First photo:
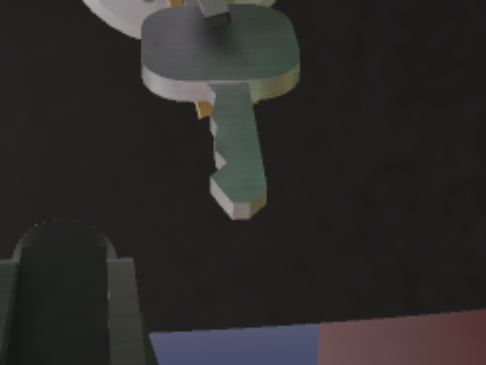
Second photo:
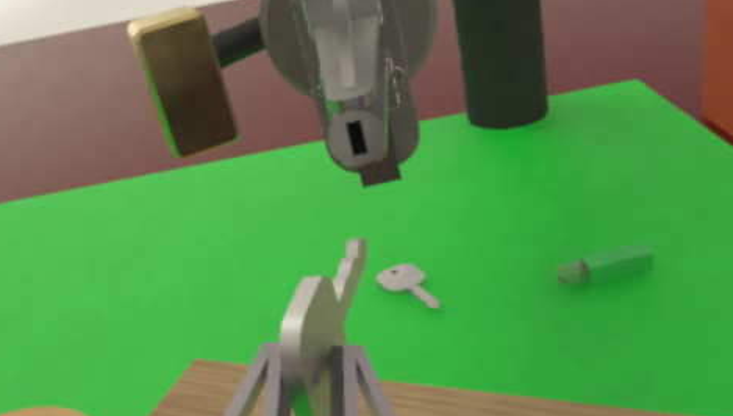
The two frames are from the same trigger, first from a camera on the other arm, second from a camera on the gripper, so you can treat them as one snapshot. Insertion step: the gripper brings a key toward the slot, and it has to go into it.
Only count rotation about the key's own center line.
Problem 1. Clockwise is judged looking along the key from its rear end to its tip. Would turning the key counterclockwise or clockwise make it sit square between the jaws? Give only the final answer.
clockwise

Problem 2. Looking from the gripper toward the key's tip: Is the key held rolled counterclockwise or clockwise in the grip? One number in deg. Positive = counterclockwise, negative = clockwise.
+14
